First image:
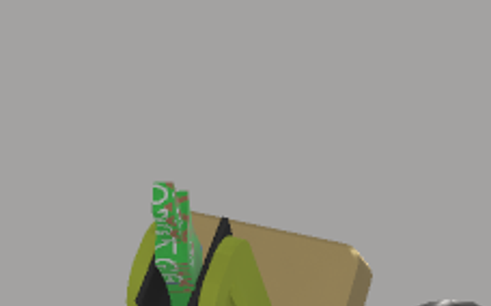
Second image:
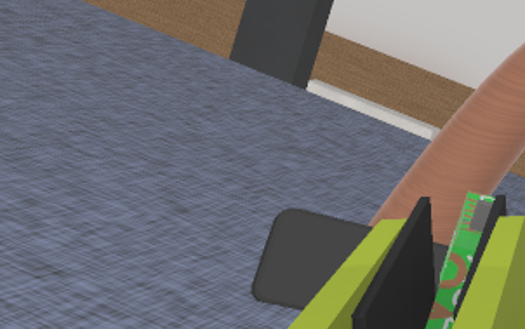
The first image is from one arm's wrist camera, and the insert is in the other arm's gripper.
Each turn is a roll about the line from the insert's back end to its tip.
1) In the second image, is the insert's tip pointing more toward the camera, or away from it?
Away
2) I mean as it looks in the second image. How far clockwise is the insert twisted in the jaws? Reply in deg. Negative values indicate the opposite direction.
19
